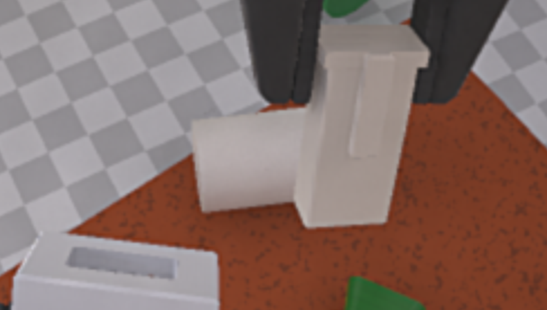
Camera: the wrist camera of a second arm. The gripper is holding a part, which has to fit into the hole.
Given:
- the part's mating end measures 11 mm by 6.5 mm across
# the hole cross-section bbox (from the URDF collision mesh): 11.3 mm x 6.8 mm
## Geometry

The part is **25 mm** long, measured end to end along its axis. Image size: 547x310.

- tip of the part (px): (339, 211)
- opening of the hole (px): (123, 262)
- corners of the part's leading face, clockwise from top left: (292, 198), (371, 194), (387, 224), (305, 229)
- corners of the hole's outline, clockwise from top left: (73, 245), (178, 258), (176, 280), (64, 266)
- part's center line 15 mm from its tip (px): (357, 110)
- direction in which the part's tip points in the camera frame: [-0.02, 0.78, 0.63]
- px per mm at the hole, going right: 9.6
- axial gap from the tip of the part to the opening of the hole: 2.3 mm
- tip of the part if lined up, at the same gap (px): (125, 241)
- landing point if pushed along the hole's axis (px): (336, 228)
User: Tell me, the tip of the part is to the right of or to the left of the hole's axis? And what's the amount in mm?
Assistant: 23.7 mm right
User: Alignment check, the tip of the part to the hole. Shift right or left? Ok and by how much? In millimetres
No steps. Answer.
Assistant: 23.7 mm left
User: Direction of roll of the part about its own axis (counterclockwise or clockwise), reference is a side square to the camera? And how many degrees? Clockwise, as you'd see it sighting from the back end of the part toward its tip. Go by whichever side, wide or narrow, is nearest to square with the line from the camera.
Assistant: 23° counterclockwise
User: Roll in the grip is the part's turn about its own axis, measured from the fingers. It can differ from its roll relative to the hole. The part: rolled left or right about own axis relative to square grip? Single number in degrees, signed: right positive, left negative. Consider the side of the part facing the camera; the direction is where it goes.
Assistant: 3
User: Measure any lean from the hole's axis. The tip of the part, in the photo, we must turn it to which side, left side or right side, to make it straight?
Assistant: left
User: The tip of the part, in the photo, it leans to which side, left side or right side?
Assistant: right
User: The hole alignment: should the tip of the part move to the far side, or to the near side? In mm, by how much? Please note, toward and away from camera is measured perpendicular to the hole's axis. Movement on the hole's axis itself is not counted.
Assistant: 25.9 mm to the near side
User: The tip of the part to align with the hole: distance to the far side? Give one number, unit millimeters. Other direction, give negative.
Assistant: -25.9
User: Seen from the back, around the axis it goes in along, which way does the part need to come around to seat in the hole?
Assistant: Clockwise
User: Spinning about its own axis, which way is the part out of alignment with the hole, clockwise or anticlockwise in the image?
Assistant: It's out anticlockwise.
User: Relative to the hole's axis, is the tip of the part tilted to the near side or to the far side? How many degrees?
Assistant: 22° to the far side
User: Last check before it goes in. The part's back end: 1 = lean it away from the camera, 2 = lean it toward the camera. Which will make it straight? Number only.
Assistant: 1
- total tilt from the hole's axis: 22°
